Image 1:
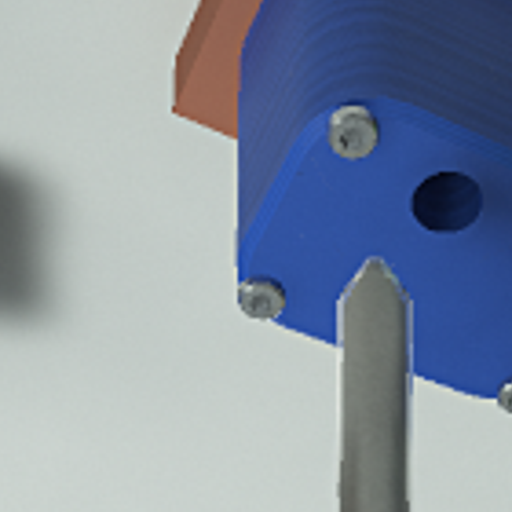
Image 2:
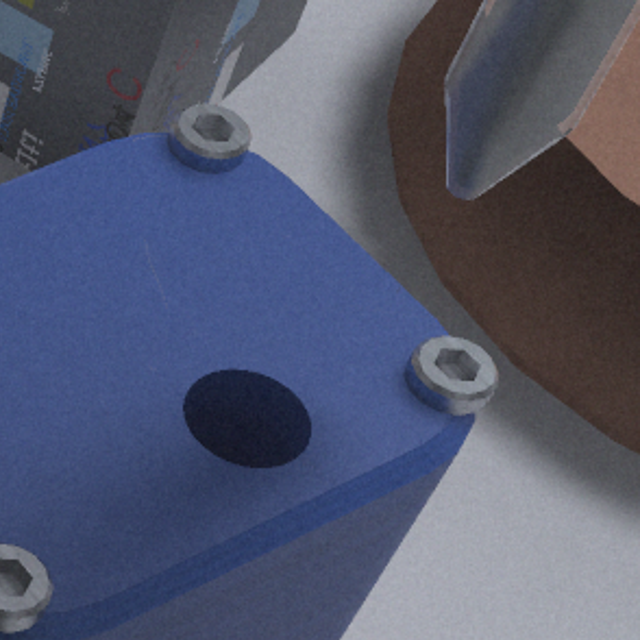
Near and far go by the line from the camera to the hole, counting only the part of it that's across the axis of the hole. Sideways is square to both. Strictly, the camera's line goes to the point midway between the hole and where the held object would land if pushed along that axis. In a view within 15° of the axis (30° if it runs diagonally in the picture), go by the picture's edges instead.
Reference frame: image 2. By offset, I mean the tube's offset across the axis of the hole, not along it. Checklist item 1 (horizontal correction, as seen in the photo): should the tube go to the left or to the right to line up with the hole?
Left
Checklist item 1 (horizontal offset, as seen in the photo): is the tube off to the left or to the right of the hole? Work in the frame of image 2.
Right
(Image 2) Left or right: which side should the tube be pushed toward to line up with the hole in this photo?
left
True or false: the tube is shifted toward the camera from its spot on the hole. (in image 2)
False
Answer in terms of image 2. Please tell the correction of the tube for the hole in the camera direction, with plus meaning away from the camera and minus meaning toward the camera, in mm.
-10.2 mm
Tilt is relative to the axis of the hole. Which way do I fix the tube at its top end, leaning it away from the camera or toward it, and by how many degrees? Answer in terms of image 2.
Toward the camera, 2°
